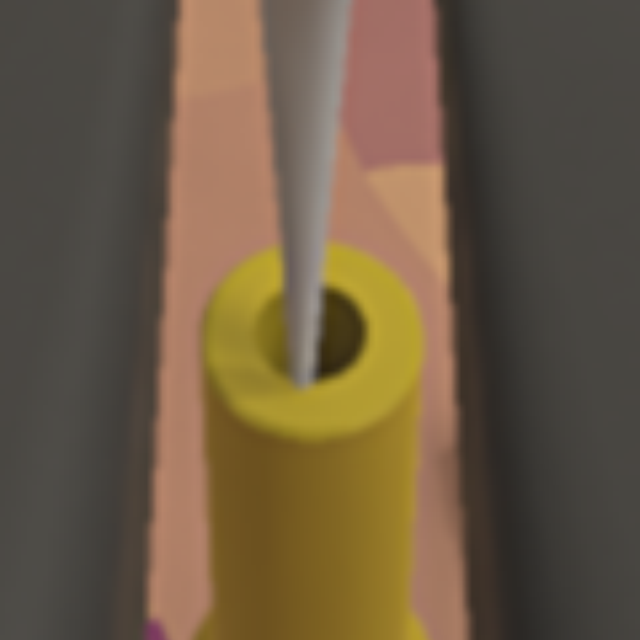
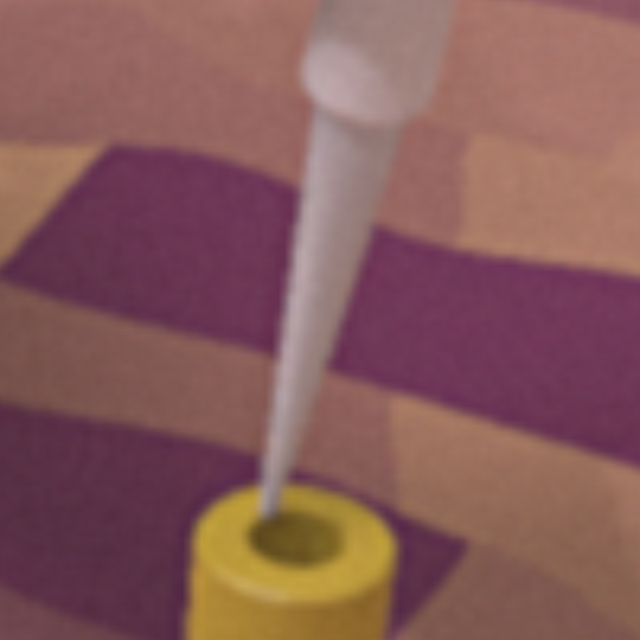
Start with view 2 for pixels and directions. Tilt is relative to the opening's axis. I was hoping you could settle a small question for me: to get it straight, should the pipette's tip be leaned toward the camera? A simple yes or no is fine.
Yes
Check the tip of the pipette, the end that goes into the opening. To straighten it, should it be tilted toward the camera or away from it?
Toward the camera
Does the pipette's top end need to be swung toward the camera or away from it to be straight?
The top end needs to be swung away from the camera.
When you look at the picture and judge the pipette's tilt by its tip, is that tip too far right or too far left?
The tip is too far left.
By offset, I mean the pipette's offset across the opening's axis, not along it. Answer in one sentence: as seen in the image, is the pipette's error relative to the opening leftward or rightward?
Its error is leftward.
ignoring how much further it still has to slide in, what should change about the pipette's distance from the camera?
make it closer
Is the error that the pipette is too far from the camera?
Yes
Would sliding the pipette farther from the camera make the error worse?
Yes
